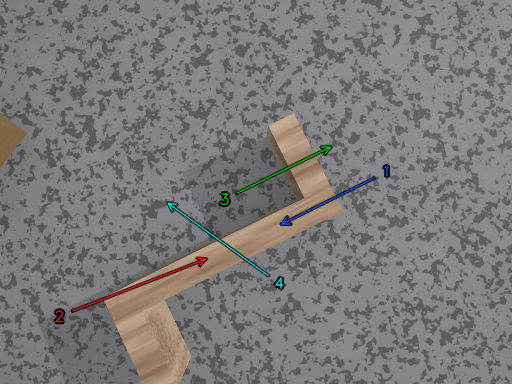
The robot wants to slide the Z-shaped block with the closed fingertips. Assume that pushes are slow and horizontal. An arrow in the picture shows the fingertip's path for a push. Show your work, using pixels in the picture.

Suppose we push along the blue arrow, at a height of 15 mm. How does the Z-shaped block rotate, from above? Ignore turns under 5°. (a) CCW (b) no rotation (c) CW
Center of mass: (226, 249)
Path: (374, 178) to (281, 224)
Looking along the push, its line passes 1 mm left of the center of mass.
That leaves almost no lever to turn it.
Answer: b
